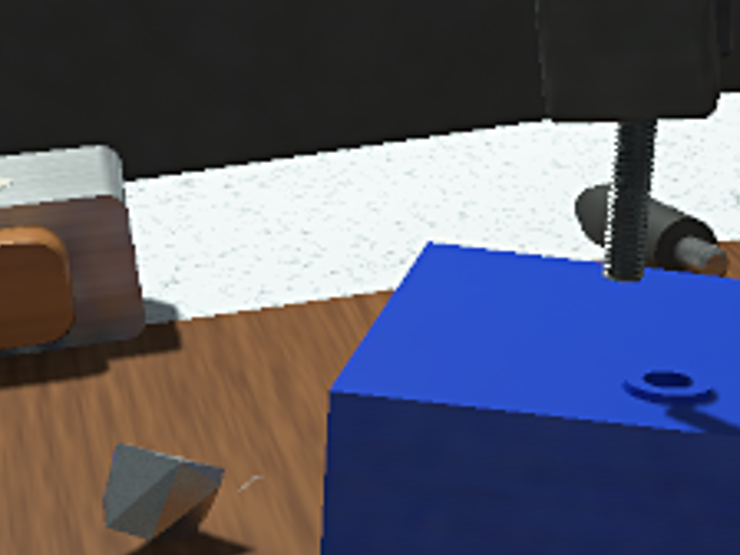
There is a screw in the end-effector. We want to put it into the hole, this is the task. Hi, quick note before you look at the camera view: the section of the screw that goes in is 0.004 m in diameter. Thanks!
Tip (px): [622, 277]
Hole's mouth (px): [668, 380]
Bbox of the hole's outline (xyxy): [642, 371, 694, 388]
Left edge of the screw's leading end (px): [601, 275]
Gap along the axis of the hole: 10 mm
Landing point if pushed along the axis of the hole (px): [614, 373]
